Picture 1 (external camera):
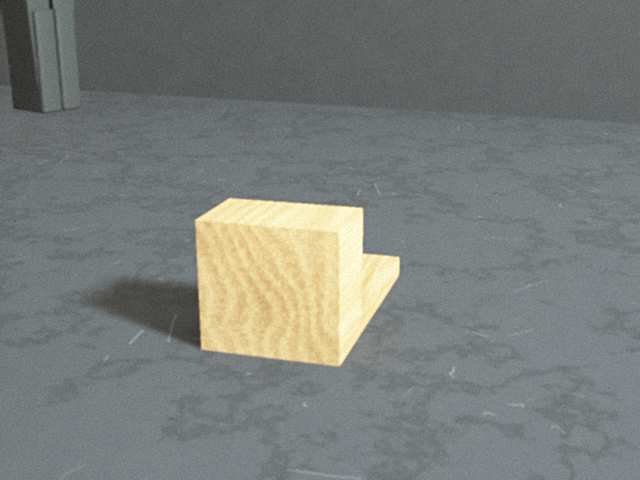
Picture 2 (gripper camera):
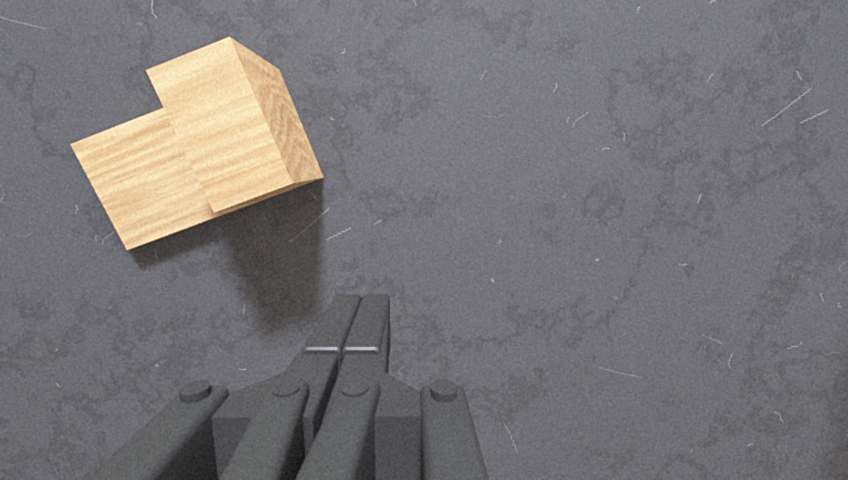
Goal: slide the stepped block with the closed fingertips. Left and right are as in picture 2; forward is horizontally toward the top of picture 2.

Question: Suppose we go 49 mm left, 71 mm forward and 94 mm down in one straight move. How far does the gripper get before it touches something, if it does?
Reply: About 61 mm
